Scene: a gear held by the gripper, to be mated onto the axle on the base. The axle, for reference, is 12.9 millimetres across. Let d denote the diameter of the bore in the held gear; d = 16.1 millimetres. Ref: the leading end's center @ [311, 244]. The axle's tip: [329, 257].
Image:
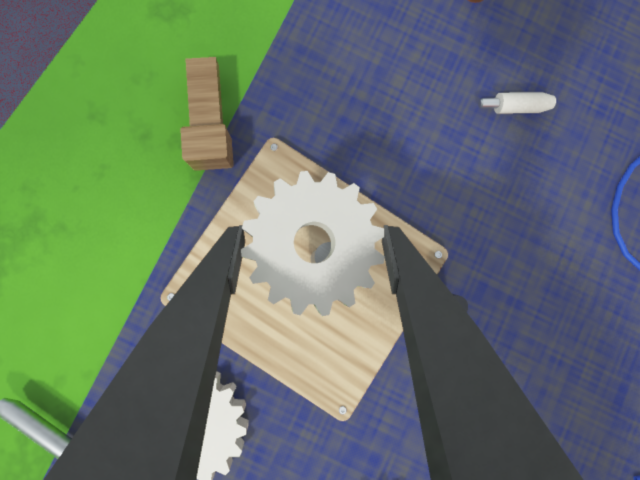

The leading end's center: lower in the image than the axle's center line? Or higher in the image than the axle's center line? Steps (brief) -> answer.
Leading end at [311, 244], axle at [329, 257]
Gap along the axis ≈ 7.5 mm
Pushed straight on, it lands at [311, 245]
Its miss has a component of 11.4 px toward the top of the picture
Scale that way ≈ 2.34 px/mm
Offset = 11.4 / 2.34 = 4.9 mm
=> higher
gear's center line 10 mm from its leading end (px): [314, 242]
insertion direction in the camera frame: [-0.05, 0.09, 0.99]
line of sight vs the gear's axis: 7°
